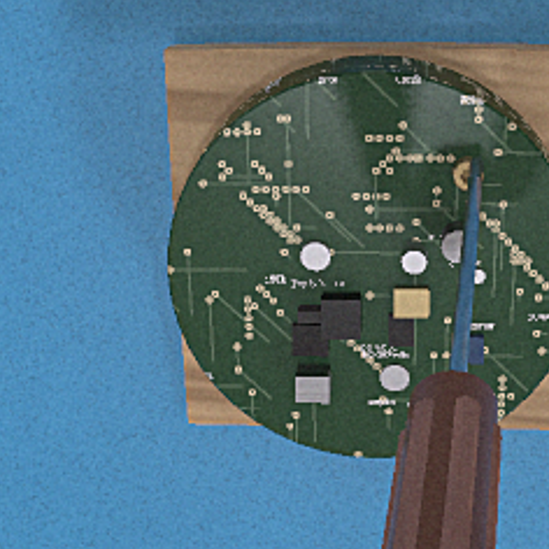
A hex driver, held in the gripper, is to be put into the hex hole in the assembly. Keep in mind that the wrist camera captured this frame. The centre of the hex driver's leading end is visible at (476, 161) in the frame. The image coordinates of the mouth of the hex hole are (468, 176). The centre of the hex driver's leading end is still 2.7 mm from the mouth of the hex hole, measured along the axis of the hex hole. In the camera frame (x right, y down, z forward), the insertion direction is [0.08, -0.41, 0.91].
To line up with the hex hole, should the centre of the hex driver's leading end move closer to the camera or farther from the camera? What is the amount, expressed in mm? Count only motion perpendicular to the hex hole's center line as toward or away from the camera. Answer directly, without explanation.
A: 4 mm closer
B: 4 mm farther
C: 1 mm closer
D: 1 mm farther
B
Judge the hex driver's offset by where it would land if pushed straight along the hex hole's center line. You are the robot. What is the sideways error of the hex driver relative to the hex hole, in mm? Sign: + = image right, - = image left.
+2 mm
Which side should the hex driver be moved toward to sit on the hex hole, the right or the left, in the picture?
left
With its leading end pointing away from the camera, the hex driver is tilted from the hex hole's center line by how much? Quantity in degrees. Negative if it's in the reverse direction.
-9
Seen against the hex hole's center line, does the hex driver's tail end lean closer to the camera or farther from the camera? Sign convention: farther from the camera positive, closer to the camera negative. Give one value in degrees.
9
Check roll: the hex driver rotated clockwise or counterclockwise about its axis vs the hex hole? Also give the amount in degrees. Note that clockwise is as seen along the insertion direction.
Can't tell exactly from this view: somewhere between 9° clockwise and 31° counterclockwise. A closer look or another angle would help.
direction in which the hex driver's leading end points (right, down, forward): [0.16, -0.56, 0.82]
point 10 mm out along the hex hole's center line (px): (470, 190)
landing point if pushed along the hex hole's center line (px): (476, 158)
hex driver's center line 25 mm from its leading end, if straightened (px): (482, 197)
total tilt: 10°
